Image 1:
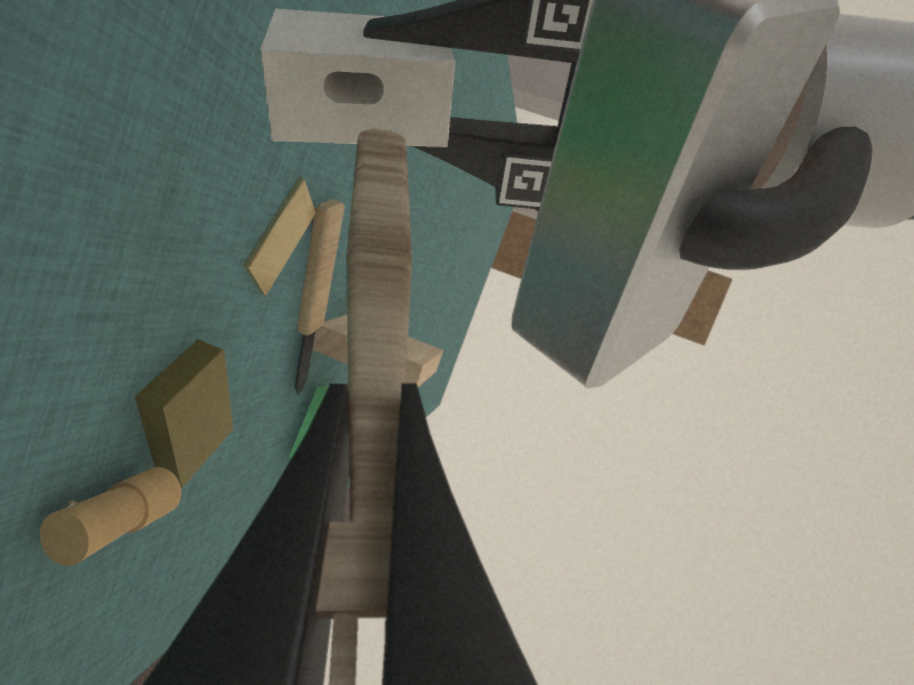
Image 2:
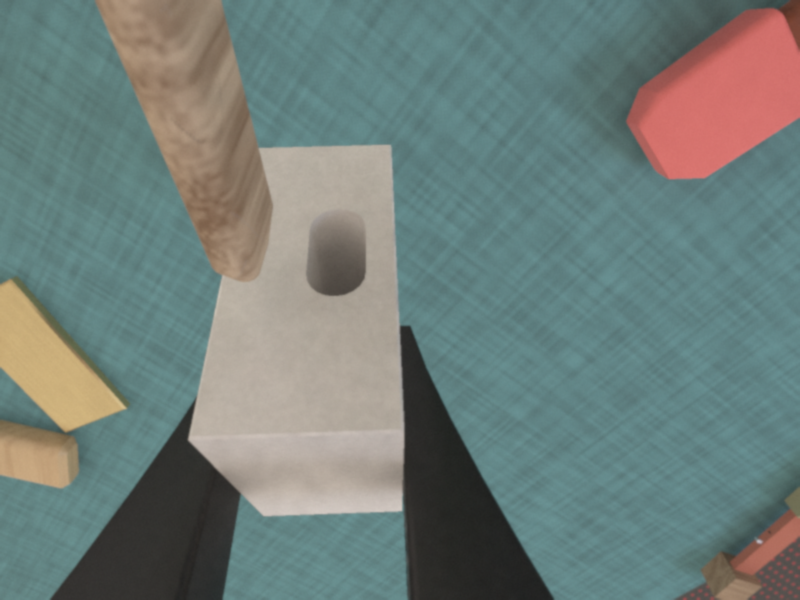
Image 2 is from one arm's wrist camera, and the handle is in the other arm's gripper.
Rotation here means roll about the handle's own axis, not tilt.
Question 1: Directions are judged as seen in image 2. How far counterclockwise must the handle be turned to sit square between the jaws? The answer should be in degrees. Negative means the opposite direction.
10.8
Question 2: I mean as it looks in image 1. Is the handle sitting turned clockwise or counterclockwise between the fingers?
clockwise
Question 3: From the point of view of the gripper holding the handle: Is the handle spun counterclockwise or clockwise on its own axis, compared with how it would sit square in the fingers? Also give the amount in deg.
clockwise, 10.8°
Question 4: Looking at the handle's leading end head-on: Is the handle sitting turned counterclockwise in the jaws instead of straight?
yes
